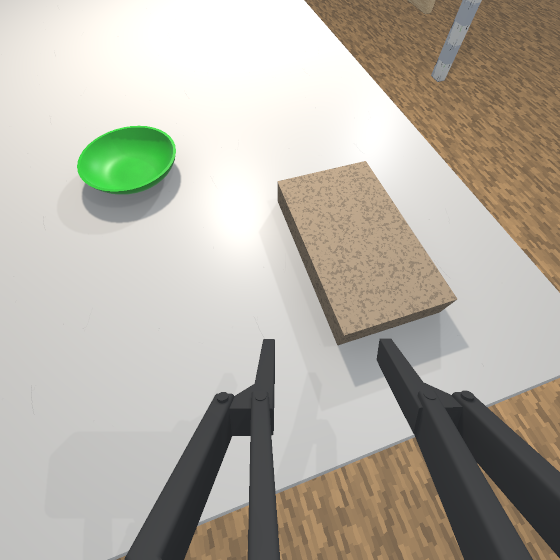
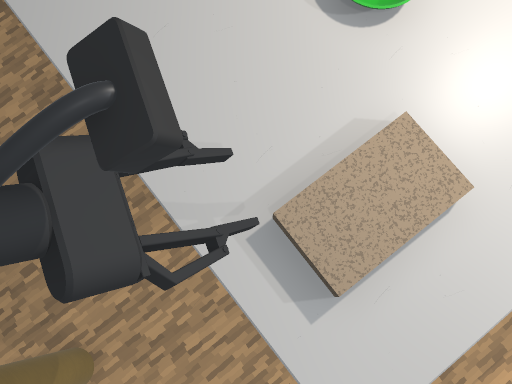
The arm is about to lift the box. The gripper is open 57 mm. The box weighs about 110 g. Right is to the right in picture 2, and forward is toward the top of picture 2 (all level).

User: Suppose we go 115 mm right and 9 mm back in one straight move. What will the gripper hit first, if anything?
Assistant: Nothing
